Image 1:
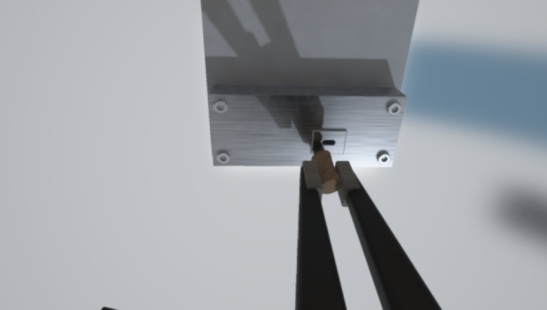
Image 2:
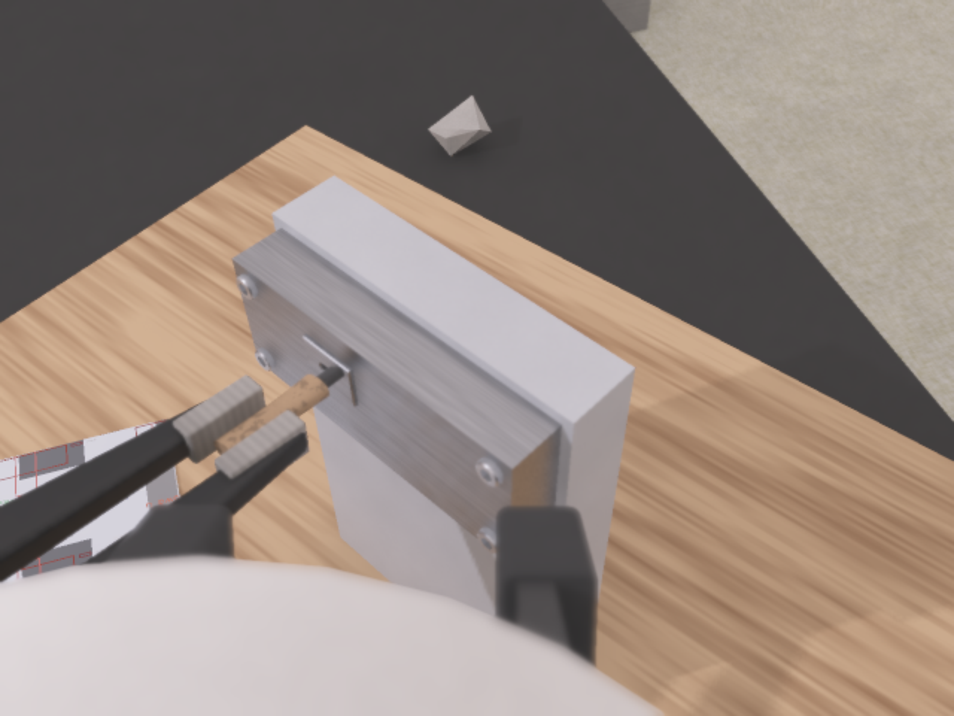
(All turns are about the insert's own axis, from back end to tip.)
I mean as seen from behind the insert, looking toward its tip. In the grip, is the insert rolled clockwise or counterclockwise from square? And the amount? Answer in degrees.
counterclockwise, 29.0 degrees
